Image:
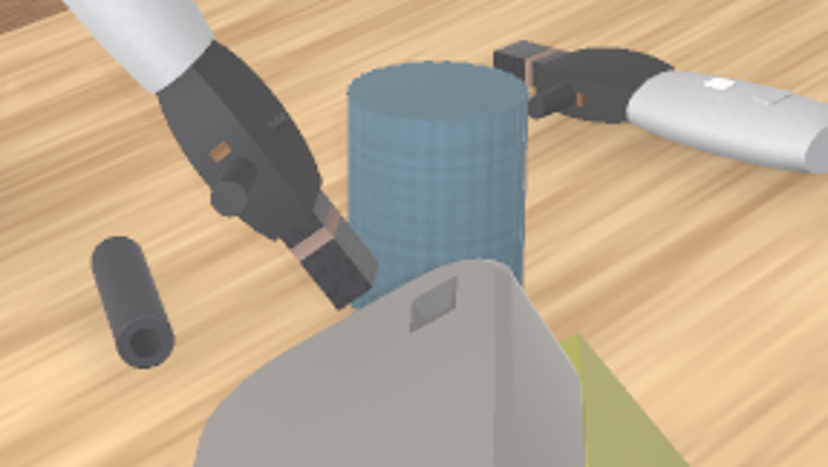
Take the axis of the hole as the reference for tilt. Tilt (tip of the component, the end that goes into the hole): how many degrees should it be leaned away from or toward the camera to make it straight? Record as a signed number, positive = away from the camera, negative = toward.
6°

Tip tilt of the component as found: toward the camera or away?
As found, the tip is tilted 6° toward the camera.

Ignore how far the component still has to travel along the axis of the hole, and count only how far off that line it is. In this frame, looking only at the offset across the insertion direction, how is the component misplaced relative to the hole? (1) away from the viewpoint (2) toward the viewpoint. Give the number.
1

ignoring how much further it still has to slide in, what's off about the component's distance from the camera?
it's too far

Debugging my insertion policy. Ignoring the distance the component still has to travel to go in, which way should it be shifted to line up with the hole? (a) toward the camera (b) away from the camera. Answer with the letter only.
a

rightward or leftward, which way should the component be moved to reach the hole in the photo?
rightward

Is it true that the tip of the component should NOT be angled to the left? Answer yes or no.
no

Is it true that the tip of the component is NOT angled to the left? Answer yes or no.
yes

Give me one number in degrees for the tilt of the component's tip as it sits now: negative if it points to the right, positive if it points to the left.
-4°
